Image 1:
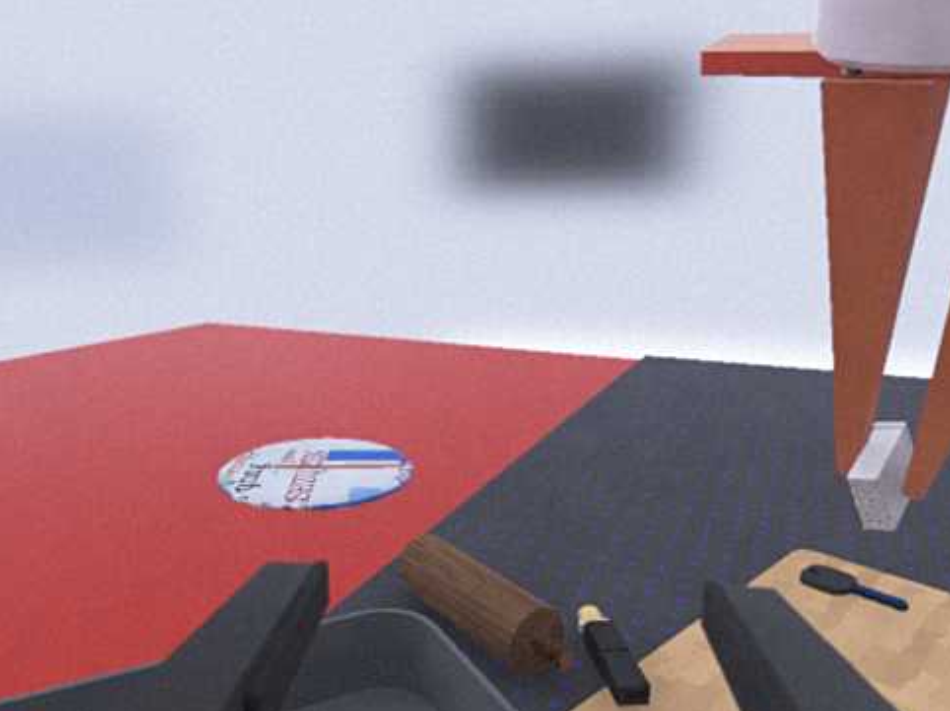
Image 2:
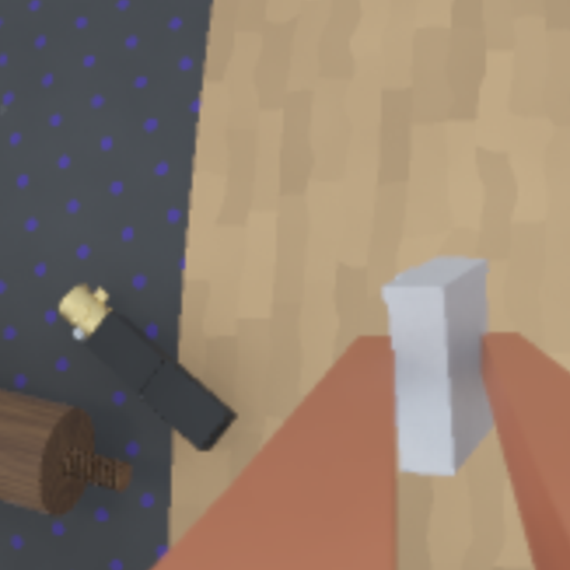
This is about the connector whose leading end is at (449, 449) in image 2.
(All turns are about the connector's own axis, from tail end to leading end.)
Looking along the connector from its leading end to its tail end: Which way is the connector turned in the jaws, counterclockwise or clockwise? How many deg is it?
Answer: 22 degrees counterclockwise

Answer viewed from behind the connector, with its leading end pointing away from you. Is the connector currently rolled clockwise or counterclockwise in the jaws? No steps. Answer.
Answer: clockwise

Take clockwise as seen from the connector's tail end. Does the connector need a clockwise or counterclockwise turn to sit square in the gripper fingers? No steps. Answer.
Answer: counterclockwise
